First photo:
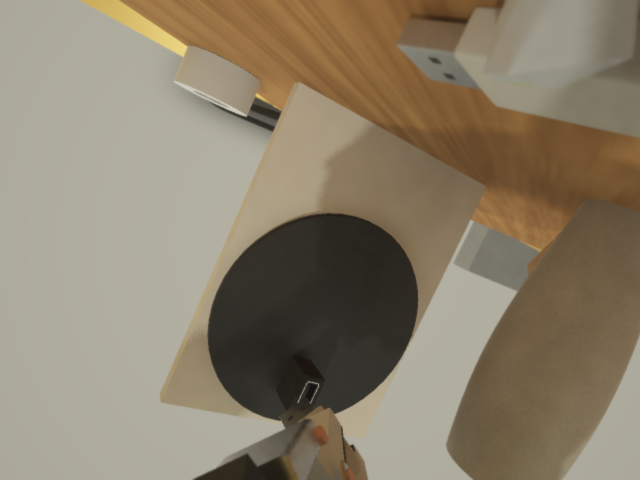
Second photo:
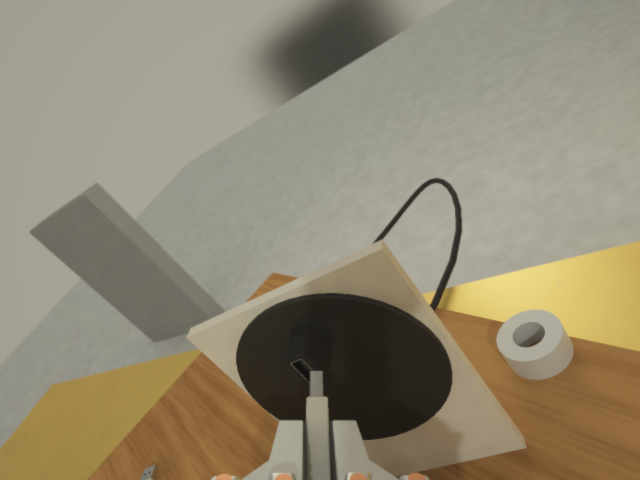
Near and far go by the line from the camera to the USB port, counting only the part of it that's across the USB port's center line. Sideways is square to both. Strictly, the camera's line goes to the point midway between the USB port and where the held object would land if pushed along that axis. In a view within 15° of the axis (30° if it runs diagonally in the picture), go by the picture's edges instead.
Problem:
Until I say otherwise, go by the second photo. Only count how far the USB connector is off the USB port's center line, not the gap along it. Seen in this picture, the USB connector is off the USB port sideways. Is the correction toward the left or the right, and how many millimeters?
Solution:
Toward the left, 4 mm

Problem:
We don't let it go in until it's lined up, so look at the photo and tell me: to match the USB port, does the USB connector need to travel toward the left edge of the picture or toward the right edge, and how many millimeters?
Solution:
Toward the left edge, 4 mm

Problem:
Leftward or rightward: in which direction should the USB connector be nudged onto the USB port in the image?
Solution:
Leftward

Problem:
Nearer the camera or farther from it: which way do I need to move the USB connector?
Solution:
Farther from it.

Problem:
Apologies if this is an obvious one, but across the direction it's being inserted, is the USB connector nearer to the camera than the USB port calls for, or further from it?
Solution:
nearer

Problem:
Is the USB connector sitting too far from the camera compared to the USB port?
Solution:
No

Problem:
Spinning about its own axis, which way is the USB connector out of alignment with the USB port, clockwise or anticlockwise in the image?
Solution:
It's out clockwise.

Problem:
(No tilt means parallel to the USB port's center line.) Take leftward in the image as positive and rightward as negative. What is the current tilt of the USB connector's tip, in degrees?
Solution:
9°

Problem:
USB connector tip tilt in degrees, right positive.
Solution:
-9

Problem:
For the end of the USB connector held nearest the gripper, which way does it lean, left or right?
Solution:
right
